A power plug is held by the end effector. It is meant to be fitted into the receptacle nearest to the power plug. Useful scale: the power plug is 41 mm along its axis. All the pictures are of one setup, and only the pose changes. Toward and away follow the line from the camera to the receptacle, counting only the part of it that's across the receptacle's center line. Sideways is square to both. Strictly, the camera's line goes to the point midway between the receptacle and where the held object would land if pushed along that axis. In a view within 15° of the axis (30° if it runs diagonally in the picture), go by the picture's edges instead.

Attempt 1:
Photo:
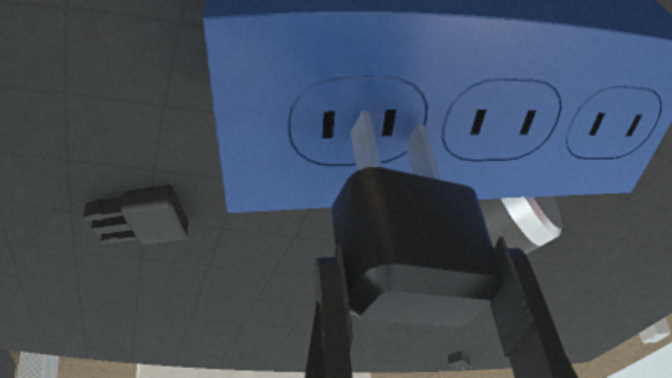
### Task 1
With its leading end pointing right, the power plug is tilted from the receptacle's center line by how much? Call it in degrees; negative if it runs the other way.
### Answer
3.4

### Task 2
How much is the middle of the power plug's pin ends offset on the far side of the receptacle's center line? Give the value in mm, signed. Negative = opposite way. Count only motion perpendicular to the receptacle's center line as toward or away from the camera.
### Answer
2.1

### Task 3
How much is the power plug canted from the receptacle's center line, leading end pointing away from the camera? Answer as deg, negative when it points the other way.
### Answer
-3.3

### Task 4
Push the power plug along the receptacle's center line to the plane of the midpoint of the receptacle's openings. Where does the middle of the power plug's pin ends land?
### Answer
[386, 123]

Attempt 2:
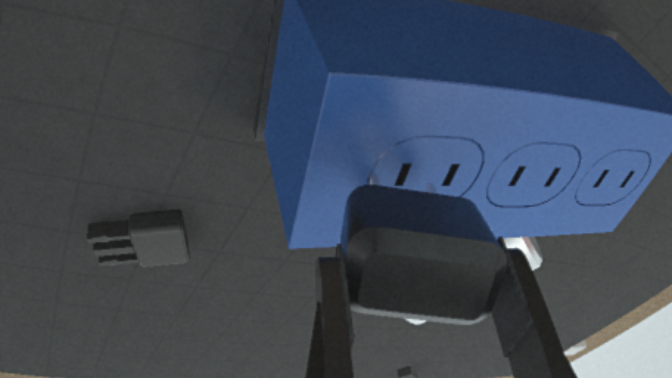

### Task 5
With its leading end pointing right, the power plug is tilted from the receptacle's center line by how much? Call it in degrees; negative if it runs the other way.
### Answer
1.4

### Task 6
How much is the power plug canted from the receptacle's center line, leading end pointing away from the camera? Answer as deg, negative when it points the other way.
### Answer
29.3

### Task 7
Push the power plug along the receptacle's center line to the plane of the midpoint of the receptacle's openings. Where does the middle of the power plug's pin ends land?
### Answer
[395, 181]

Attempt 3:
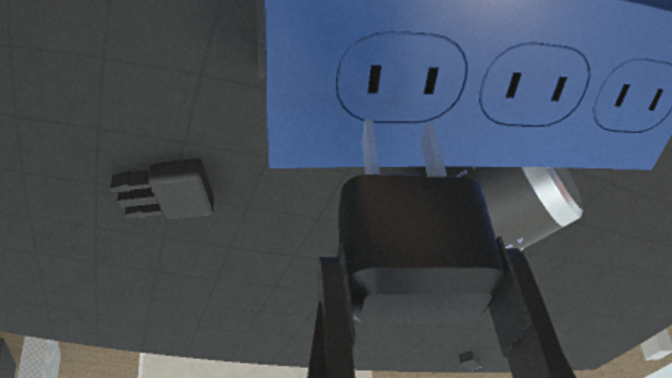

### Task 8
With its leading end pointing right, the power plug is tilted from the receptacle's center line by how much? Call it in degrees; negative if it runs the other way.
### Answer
5.2

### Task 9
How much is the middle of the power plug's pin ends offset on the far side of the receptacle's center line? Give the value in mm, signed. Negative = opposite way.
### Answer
4.8

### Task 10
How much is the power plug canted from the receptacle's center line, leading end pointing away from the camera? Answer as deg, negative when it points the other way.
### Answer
-1.8

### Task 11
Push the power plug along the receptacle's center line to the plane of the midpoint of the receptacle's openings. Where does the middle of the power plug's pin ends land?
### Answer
[388, 104]

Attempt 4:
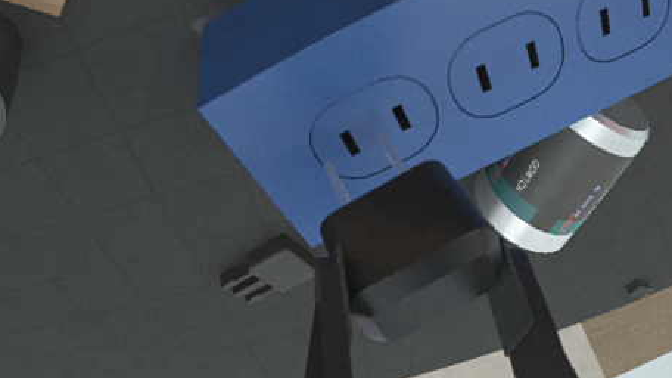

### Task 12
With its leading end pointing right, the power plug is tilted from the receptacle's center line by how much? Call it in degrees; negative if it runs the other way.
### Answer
-6.6

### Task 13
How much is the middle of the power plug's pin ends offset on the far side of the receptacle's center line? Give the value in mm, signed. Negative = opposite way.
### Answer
0.9

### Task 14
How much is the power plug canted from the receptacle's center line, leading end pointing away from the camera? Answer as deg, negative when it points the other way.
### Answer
2.3

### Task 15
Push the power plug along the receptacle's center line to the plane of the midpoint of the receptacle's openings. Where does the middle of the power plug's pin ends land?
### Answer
[352, 143]

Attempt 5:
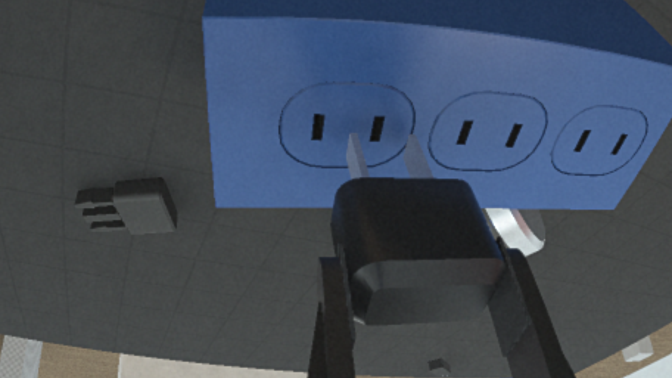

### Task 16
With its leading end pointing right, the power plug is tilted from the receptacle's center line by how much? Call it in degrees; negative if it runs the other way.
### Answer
-2.3

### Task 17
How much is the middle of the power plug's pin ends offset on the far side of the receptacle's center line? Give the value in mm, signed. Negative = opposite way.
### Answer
3.9

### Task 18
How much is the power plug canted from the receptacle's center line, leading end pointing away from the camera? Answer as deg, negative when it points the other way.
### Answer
3.9

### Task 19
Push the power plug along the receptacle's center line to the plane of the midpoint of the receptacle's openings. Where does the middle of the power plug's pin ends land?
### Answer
[377, 135]

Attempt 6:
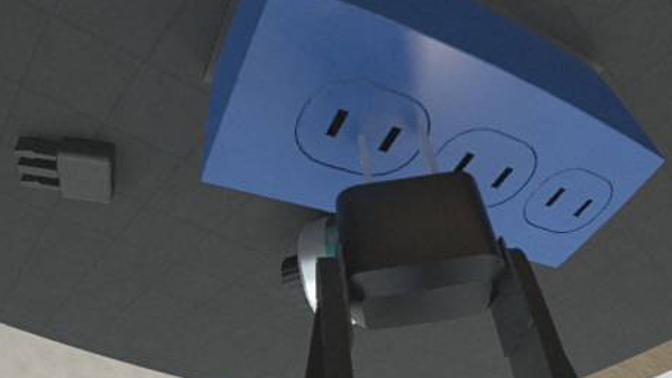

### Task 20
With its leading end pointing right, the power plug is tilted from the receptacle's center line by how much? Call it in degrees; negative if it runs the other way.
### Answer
2.4

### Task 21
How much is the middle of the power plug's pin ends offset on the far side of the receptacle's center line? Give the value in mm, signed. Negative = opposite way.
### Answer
2.2

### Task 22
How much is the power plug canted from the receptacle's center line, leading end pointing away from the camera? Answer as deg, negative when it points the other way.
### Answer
1.9

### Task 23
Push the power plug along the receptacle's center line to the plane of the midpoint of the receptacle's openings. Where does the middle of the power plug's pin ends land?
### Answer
[389, 132]

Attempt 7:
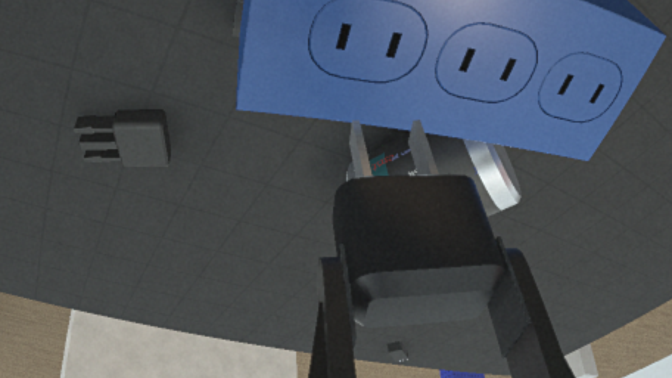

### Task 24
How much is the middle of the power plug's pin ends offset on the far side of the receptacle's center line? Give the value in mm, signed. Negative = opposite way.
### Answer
5.4

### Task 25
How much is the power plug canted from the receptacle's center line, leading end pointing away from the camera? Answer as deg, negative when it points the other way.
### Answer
-3.1

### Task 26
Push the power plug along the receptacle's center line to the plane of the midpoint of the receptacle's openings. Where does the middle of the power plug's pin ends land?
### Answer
[363, 62]

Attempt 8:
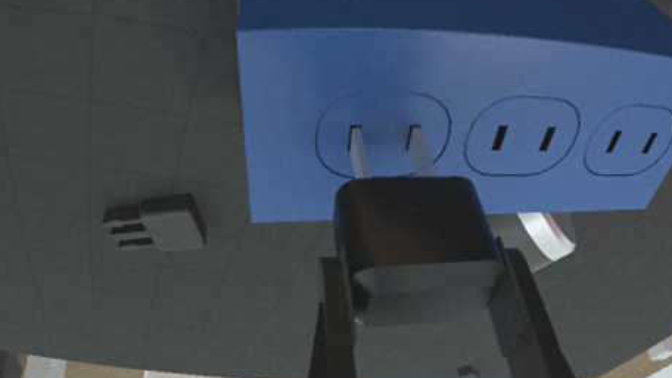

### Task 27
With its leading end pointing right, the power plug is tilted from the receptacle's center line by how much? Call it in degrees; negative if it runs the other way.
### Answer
0.0

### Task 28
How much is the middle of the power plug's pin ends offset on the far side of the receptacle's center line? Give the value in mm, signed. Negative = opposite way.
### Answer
0.0

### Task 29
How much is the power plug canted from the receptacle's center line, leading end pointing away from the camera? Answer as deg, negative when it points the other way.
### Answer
0.0

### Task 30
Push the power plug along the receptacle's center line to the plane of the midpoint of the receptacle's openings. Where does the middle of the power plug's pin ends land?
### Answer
[384, 138]
